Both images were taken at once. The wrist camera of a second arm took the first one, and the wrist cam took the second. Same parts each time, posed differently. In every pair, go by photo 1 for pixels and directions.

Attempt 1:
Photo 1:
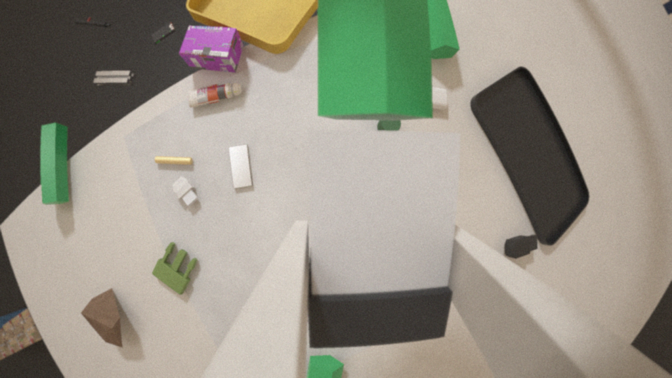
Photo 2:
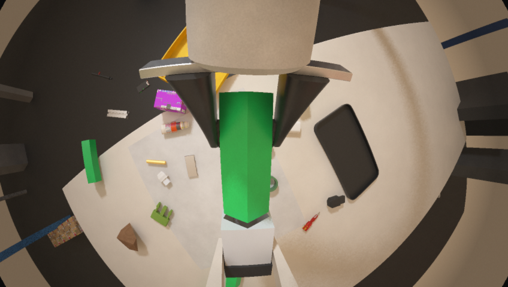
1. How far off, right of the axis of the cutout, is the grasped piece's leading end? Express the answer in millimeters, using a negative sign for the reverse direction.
0.0

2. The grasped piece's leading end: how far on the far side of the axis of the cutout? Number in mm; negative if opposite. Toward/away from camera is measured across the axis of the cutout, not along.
0.0

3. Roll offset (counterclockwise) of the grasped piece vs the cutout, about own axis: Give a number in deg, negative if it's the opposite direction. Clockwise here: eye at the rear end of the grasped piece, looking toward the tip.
0

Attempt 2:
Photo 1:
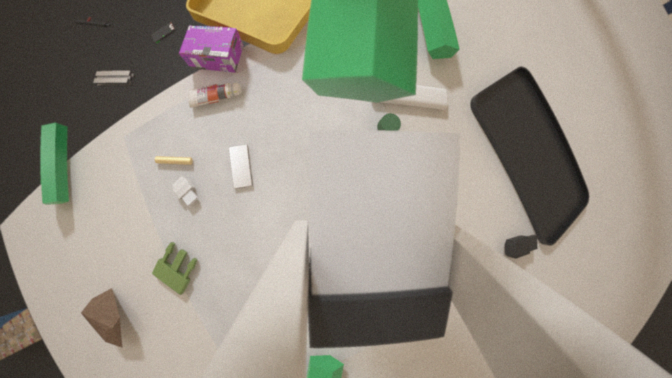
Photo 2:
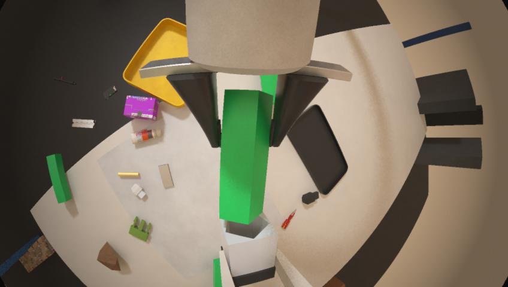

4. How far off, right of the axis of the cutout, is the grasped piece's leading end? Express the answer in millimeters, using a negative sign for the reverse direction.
-5.6

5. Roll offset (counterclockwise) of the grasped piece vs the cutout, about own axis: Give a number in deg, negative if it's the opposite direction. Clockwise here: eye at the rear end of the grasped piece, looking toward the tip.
5

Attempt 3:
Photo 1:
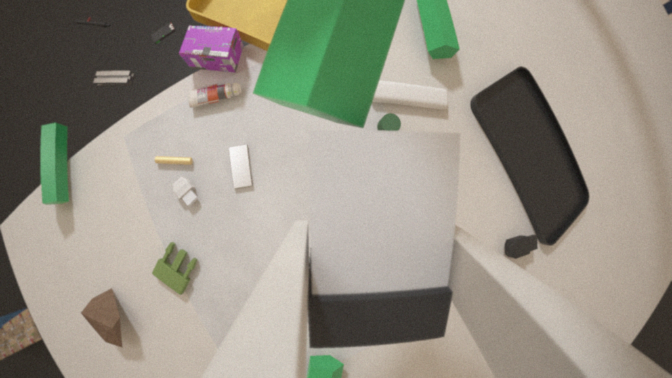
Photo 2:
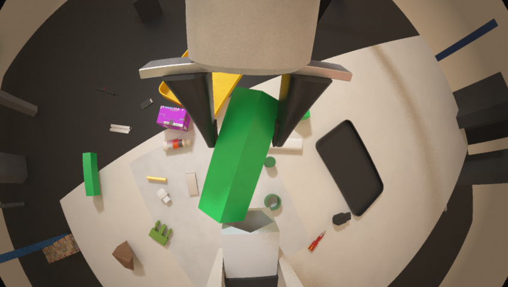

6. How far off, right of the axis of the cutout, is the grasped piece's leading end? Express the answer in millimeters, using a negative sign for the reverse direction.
-22.1

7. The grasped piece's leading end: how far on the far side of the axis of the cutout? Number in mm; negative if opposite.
0.2

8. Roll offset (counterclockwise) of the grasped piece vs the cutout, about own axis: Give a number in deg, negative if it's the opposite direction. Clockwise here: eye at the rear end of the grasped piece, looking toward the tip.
0

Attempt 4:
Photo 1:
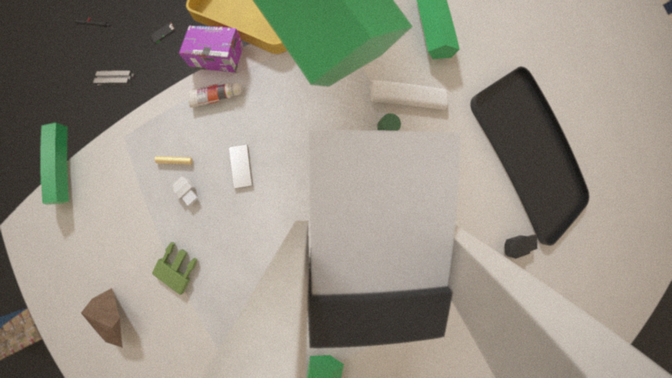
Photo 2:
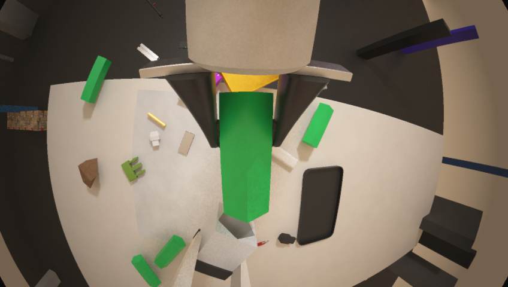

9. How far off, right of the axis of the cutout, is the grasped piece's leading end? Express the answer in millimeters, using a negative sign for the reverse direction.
-3.9

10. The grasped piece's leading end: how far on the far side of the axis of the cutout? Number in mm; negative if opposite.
-6.6

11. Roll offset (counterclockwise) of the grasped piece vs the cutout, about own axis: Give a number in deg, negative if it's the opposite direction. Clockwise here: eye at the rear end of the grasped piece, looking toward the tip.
0
